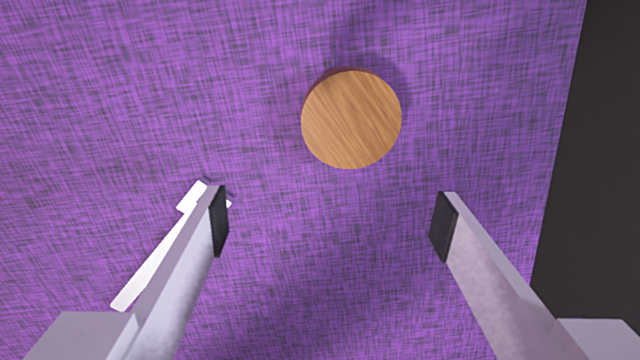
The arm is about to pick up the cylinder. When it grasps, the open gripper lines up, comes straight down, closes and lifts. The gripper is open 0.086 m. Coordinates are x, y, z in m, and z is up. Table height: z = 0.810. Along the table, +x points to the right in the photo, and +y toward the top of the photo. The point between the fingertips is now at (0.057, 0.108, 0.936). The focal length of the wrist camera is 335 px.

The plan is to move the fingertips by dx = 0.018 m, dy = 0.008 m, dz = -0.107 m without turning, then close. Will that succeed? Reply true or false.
true

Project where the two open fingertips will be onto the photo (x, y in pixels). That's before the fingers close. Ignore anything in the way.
(287, 117) and (411, 121)

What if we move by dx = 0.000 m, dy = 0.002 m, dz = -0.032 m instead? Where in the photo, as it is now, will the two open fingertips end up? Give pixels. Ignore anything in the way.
(242, 171) and (412, 177)

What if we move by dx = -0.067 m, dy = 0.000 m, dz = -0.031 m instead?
(106, 177) and (281, 182)

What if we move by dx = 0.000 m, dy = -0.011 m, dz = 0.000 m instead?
(230, 230) and (428, 234)

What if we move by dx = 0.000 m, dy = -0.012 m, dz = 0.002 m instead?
(230, 234) and (429, 239)

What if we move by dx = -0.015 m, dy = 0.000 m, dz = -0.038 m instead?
(214, 170) and (380, 175)

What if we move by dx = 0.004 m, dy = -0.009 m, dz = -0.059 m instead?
(259, 168) and (405, 172)

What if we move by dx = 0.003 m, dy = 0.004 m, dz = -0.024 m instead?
(243, 175) and (423, 180)
